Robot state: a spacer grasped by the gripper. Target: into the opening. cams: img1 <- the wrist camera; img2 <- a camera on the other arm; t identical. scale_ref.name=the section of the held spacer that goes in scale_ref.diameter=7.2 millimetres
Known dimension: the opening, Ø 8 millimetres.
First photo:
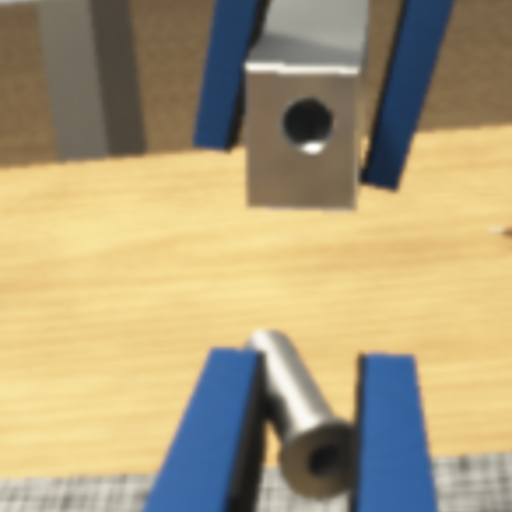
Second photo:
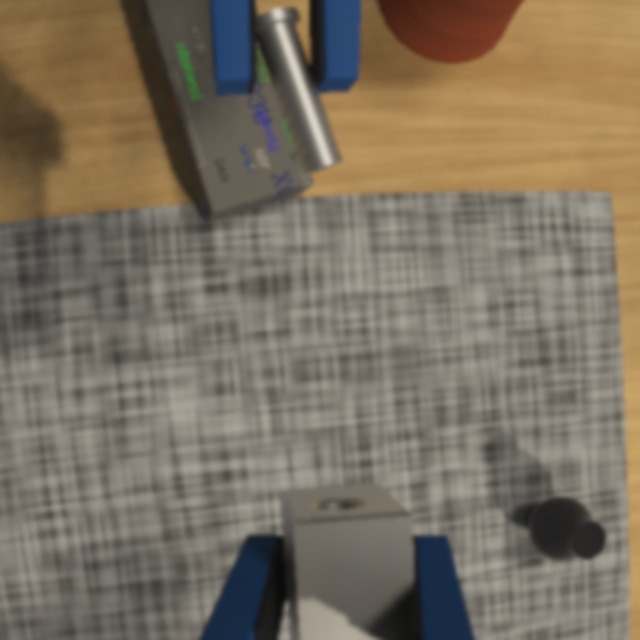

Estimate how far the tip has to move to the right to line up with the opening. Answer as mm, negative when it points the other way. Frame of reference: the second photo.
0

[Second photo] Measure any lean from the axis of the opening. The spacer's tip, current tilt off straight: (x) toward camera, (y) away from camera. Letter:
y

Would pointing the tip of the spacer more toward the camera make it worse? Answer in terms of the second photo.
No

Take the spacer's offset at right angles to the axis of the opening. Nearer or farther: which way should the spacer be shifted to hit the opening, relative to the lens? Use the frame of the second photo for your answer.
Nearer

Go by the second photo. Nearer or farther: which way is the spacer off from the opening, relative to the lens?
Farther
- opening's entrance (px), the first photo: (307, 123)
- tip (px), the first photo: (267, 355)
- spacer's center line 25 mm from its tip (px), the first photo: (316, 446)
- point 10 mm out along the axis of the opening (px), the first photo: (303, 142)
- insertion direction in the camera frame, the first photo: [0.01, -0.37, 0.93]
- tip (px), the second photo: (323, 168)
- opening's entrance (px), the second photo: (338, 503)
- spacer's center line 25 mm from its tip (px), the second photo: (277, 36)
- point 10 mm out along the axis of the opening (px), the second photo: (336, 442)
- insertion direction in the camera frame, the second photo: [0.03, 0.98, 0.19]
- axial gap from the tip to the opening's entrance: 56 mm
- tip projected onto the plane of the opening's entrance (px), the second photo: (336, 487)
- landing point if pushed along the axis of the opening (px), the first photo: (297, 203)

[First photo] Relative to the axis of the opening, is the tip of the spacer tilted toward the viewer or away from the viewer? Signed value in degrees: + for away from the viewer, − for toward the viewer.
5

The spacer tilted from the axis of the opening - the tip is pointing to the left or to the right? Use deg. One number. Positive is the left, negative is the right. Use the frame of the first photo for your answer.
17

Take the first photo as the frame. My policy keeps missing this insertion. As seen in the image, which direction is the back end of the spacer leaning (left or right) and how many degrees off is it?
Right, 17 degrees
